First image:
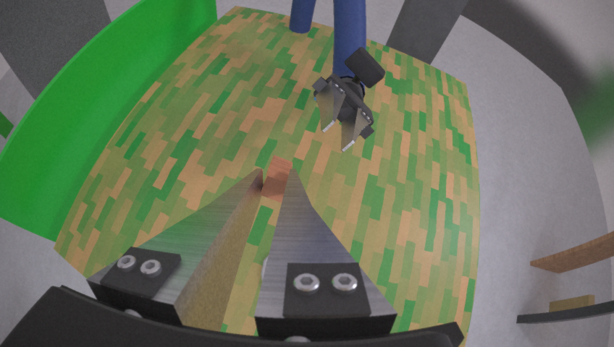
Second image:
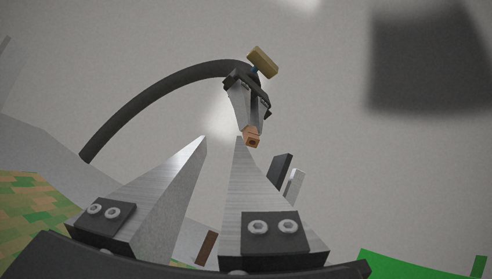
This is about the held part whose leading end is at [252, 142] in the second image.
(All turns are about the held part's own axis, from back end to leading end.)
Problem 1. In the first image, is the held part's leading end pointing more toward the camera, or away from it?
Away
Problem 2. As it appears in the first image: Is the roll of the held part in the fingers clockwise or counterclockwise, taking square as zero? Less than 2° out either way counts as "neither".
Clockwise
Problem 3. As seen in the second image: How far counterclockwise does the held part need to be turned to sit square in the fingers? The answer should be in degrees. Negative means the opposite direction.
-23
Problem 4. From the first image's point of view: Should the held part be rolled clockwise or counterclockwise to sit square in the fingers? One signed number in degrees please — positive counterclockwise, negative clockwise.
23
